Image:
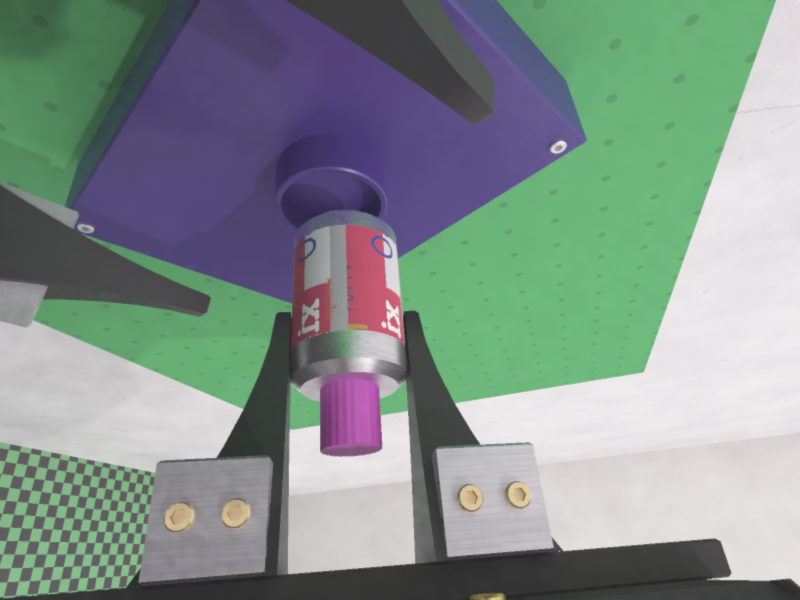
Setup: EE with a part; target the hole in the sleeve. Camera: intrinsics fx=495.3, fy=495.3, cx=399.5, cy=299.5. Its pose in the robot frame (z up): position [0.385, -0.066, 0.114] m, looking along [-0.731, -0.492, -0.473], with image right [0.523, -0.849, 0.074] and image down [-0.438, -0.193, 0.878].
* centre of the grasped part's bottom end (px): [345, 235]
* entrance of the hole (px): [331, 207]
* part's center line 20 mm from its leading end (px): [347, 311]
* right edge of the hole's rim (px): [381, 207]
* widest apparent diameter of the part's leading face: 83 px
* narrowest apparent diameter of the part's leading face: 49 px
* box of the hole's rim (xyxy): [281, 173, 380, 236]
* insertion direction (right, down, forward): [-0.07, -0.88, 0.47]
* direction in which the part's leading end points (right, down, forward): [-0.07, -0.88, 0.47]
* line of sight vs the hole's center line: 51 degrees
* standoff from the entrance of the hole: 1.0 cm
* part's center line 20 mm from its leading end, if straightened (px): [347, 311]
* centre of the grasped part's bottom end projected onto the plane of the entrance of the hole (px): [344, 203]
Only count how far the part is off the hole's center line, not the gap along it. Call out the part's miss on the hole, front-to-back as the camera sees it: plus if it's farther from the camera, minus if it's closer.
-2 mm
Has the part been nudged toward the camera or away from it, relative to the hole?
Toward it
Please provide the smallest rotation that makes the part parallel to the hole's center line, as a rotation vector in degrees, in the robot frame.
[0, 0, 0]
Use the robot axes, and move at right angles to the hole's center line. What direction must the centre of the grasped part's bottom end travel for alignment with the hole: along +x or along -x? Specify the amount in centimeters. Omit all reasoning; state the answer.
0.3 cm -x
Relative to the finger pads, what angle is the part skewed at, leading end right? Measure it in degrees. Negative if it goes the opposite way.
0
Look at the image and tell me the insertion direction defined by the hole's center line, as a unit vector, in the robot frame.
[0.00, 0.00, -1.00]
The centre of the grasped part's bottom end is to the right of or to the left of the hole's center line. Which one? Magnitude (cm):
0.3 cm right
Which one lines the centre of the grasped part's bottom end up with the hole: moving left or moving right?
left
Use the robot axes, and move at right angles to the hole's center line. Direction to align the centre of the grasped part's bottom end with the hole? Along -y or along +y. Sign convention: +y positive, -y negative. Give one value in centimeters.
0.2
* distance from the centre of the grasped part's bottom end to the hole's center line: 0.4 cm
